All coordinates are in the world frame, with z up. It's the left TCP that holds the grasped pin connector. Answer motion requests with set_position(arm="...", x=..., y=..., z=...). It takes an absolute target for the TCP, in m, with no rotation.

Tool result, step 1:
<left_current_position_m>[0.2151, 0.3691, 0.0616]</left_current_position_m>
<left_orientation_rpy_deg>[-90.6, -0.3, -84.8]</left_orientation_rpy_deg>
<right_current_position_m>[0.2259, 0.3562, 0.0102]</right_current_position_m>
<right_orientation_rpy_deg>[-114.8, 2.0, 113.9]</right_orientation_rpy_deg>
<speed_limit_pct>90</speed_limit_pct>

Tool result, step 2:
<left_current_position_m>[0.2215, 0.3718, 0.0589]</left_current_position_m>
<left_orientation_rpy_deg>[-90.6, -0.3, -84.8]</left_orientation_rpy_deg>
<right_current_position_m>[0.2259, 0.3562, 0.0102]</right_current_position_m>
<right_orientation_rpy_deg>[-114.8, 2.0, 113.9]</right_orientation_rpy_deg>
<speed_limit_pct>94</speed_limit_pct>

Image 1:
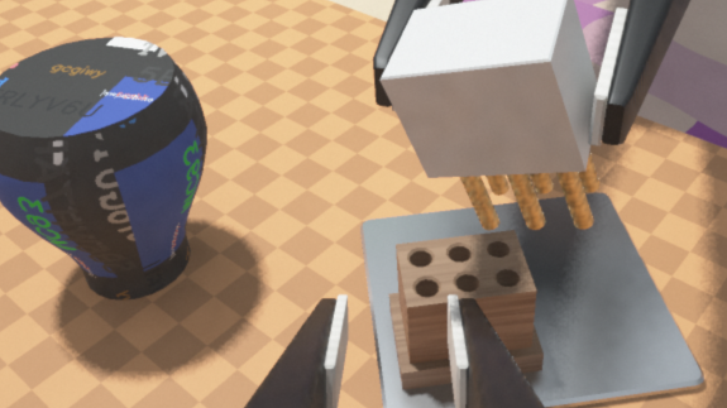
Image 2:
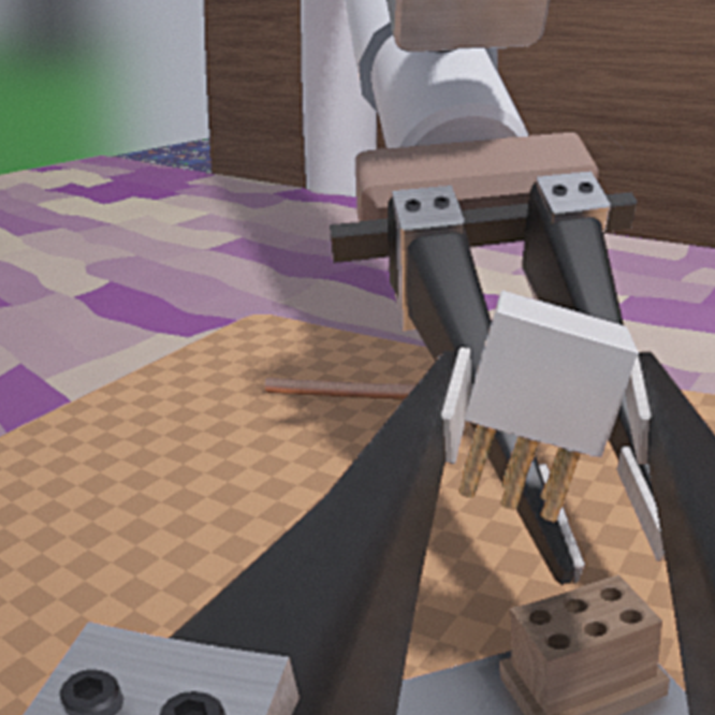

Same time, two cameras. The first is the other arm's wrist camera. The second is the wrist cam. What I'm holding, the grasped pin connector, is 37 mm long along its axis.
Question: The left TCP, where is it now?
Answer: [0.2215, 0.3718, 0.0589]
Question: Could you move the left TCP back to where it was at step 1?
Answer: set_position(arm="left", x=0.2151, y=0.3691, z=0.0616)
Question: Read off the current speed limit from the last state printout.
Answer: 94%
